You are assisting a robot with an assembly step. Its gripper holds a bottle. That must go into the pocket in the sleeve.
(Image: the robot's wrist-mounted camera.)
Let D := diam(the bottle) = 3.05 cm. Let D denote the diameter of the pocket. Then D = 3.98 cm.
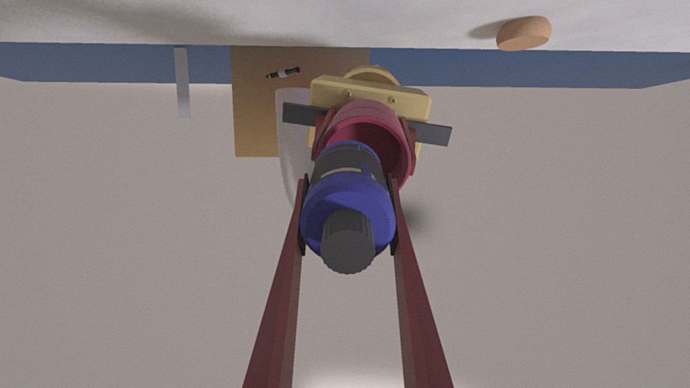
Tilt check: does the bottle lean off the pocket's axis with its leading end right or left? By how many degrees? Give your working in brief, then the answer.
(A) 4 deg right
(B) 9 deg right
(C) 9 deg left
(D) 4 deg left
Leading end at (347, 170)
50 mm back along its center line: (347, 229)
If it were straight, that would be at (335, 227)
The difference has a component of 12.0 px right
At about 3.21 px/mm, that's 12.0 / 3.21 = 3.7 mm
Its tail end leans asin(3.7 / 50) = 4° that way, so its leading end points left
=> D
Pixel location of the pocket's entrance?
(362, 163)
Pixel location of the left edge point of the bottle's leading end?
(319, 167)
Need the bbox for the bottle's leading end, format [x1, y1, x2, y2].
[319, 143, 376, 196]
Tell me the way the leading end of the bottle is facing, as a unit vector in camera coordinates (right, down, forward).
[-0.01, -0.43, 0.90]
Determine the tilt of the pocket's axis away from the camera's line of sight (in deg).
19
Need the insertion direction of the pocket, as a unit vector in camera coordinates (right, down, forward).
[0.07, -0.42, 0.90]
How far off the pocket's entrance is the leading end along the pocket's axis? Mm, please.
10.0 mm
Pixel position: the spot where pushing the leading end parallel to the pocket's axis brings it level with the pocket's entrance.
(349, 163)
